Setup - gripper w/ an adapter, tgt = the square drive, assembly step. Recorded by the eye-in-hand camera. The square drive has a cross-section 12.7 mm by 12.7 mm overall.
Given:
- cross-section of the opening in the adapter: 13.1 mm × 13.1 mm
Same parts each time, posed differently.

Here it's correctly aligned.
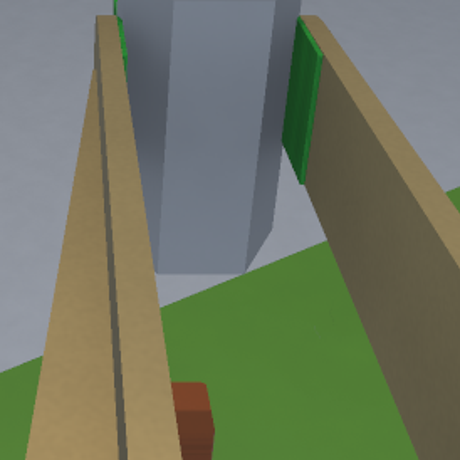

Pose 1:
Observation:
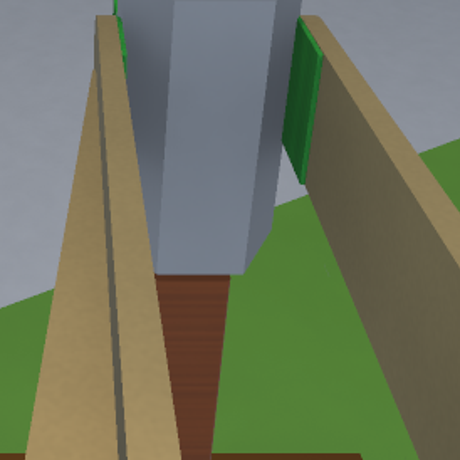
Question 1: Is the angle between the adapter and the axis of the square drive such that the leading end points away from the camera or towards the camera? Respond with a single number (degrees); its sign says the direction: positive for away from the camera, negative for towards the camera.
0.0
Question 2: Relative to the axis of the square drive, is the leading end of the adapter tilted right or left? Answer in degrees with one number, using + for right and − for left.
-0.2
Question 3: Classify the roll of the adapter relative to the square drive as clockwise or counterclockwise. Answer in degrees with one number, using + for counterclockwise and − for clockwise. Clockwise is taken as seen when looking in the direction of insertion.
0.0
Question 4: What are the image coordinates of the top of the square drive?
(188, 257)

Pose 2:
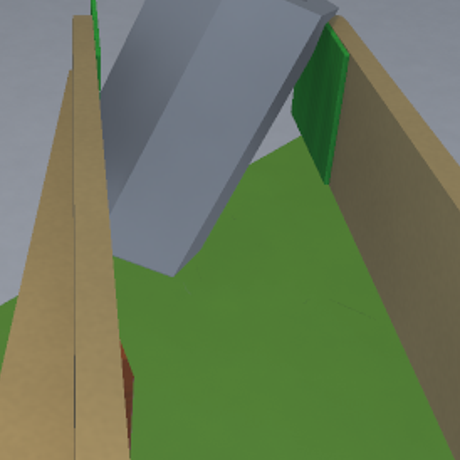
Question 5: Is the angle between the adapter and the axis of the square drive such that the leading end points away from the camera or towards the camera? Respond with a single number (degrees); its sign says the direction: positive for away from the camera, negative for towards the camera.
-6.4
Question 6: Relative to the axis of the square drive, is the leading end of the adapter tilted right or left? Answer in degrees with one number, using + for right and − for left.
-23.1
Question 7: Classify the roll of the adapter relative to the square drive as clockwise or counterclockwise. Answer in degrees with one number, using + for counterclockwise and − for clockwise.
-11.9
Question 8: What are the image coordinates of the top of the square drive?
(92, 359)

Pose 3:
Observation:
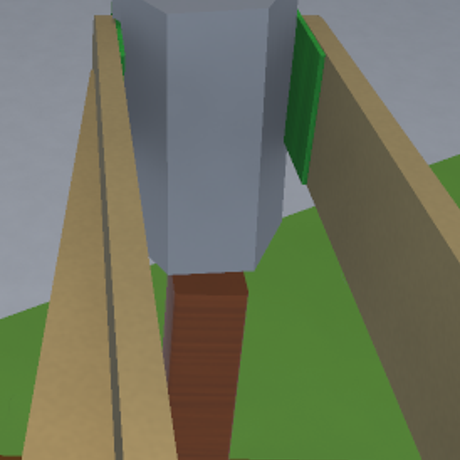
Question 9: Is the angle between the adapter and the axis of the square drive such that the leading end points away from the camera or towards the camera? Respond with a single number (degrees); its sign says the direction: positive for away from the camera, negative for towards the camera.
+3.6
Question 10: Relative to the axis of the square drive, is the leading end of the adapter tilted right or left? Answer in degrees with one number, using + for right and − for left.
+3.0
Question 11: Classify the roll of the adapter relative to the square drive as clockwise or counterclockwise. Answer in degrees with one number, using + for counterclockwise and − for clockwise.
+1.2
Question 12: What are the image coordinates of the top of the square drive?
(207, 271)

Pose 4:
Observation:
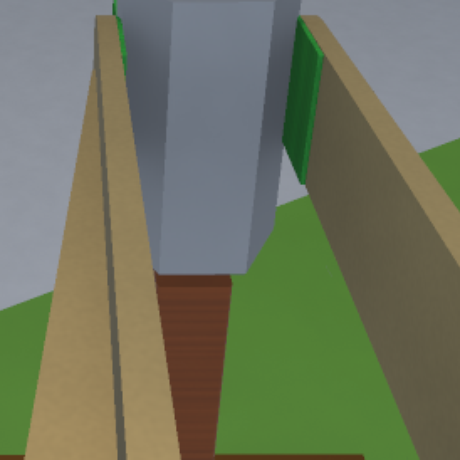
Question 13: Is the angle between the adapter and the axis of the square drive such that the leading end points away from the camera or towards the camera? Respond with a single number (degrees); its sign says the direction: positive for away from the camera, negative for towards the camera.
+0.3
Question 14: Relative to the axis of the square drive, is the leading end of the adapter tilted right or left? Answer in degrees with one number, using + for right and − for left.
+0.3
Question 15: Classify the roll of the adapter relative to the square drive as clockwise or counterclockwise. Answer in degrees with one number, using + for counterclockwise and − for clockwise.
0.0
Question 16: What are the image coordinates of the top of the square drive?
(190, 263)

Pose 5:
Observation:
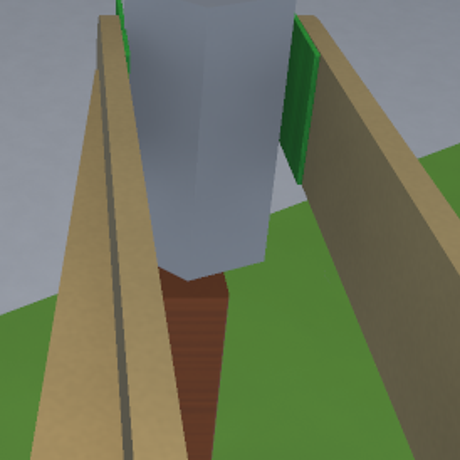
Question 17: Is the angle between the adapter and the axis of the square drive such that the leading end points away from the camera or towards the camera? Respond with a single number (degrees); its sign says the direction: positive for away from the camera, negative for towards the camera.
+0.7
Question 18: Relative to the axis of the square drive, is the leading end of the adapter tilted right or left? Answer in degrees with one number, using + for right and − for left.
+0.2
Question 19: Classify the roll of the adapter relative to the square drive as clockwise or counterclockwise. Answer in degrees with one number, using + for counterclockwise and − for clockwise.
+20.3
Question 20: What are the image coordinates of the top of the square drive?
(187, 273)

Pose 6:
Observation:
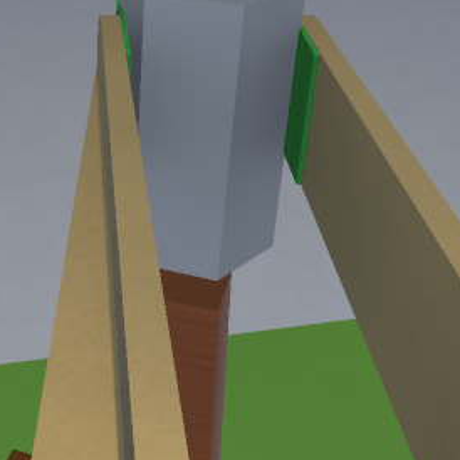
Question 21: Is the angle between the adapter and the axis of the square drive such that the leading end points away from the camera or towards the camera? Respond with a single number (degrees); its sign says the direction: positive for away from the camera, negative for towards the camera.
+3.3
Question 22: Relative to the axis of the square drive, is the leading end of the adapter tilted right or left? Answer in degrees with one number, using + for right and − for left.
-1.8
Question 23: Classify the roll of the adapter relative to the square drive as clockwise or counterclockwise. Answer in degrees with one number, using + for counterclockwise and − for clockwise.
+0.5
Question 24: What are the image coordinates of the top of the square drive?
(189, 282)

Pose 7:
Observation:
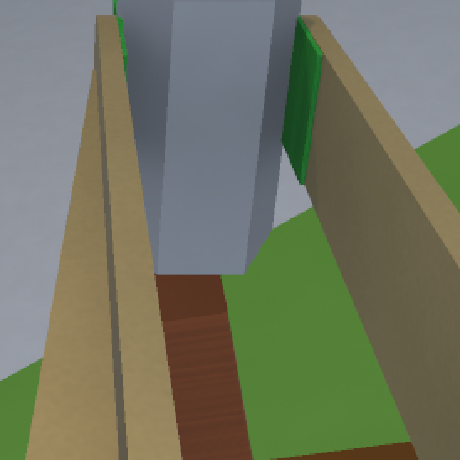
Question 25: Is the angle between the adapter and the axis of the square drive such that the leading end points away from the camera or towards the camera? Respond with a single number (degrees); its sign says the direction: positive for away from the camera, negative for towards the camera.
-0.1
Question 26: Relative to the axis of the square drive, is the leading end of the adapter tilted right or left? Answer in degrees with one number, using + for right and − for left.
-12.2
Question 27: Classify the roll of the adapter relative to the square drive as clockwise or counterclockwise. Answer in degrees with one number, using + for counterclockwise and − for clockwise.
+1.2
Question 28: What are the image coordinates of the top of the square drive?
(185, 292)
